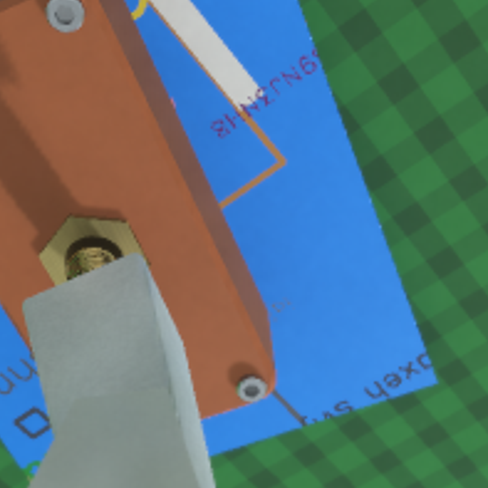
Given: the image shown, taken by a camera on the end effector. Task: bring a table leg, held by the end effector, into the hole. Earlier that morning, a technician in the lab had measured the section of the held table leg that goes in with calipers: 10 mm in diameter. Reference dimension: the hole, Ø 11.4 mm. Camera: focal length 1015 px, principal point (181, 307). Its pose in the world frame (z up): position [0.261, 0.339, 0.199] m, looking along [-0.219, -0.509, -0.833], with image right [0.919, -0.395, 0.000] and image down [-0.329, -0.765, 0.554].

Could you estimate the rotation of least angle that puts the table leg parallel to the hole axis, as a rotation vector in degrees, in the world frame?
[-1, -11, 0]
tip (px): (91, 269)
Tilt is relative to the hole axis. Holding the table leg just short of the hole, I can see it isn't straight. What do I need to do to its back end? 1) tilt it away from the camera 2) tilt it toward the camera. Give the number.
1
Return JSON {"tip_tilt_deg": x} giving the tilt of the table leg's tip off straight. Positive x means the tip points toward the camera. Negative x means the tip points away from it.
{"tip_tilt_deg": -5}
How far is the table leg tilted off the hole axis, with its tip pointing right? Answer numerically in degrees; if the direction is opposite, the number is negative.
-10
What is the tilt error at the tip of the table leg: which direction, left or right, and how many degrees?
Left, 10°
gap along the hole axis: 2.7 mm
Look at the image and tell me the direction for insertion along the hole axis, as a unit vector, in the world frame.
[0.00, 0.00, -1.00]
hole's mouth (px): (94, 262)
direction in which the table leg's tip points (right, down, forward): [-0.18, -0.50, 0.85]
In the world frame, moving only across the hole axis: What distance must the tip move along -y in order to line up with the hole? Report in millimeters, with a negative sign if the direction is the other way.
0.1
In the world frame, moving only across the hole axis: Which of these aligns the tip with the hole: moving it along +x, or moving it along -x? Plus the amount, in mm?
+x, 0.3 mm
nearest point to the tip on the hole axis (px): (93, 269)
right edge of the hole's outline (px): (124, 266)
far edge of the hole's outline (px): (91, 287)
